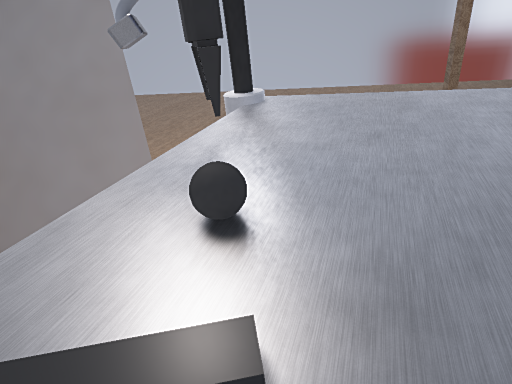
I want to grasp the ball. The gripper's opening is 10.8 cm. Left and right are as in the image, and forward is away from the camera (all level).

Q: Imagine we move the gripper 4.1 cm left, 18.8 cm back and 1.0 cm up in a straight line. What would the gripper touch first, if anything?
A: Nothing
